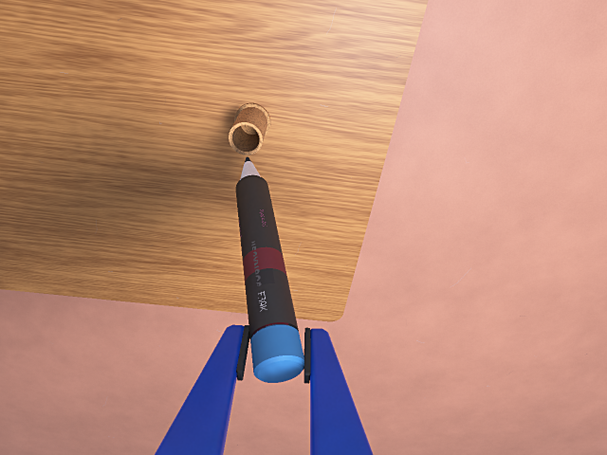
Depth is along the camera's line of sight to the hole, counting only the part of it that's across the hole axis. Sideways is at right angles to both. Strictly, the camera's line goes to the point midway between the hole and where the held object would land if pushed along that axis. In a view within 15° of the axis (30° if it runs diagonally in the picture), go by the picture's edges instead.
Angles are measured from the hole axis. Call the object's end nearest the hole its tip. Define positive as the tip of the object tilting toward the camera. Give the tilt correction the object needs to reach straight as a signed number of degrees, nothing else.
-3
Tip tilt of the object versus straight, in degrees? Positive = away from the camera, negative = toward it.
-3°
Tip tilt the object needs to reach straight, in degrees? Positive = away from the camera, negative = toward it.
+3°
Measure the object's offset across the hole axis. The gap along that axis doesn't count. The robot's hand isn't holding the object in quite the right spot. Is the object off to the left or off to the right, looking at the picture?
It's off to the right.
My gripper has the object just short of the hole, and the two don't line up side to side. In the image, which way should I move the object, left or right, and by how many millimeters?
Left, 4.7 mm
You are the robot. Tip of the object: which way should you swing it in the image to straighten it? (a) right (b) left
a
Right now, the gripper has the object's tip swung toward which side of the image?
Left
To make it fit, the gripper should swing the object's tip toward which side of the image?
Right
